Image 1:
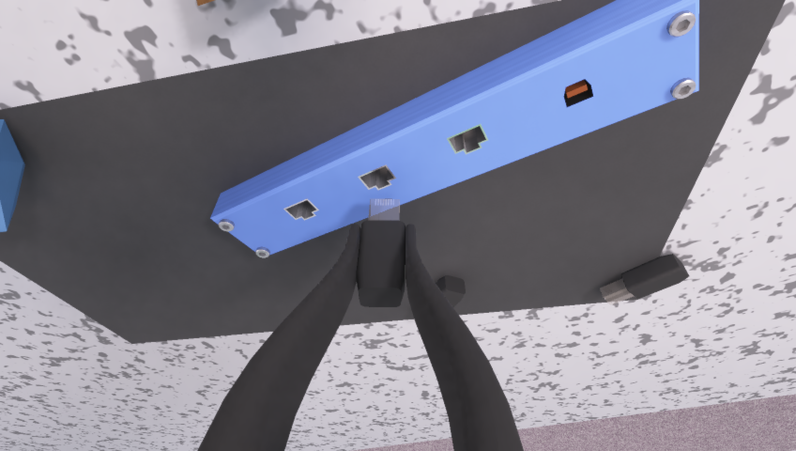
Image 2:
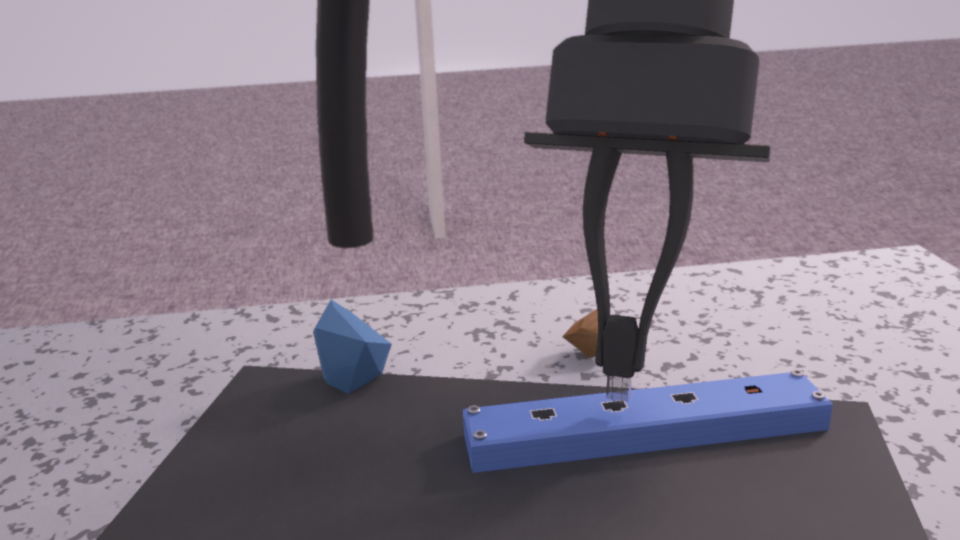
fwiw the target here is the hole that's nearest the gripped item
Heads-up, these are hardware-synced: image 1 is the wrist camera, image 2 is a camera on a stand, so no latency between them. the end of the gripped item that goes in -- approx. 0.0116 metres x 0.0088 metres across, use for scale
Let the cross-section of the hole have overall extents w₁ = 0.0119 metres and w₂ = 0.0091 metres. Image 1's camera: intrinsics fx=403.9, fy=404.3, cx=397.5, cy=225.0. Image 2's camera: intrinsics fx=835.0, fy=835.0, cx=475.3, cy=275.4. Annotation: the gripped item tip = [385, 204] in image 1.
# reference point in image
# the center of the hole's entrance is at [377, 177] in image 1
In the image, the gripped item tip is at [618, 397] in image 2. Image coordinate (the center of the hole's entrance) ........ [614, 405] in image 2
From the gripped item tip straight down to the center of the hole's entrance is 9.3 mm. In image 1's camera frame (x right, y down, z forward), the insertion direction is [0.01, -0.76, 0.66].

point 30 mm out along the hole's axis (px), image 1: [373, 234]
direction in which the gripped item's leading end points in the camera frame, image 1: [0.01, -0.71, 0.71]
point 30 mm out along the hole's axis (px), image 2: [615, 356]
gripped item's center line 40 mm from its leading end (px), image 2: [621, 327]
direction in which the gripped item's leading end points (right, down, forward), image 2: [0.02, 0.94, 0.35]
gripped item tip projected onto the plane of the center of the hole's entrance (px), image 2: [618, 412]
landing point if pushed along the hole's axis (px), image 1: [385, 188]
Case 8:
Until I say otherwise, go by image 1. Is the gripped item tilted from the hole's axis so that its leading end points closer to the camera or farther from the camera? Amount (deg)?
farther, 4 deg
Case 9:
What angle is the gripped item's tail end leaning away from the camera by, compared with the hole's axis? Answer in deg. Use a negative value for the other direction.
-4
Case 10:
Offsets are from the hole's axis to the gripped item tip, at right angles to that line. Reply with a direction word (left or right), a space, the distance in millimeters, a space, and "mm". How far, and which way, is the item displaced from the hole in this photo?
right 3.8 mm
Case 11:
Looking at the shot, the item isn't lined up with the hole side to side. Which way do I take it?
Left
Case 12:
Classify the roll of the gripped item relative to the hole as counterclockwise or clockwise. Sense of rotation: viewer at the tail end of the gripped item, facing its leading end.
clockwise
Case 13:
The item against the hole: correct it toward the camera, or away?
toward the camera
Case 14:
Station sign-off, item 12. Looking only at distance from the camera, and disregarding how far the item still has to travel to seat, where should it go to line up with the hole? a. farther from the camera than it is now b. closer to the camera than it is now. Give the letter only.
b
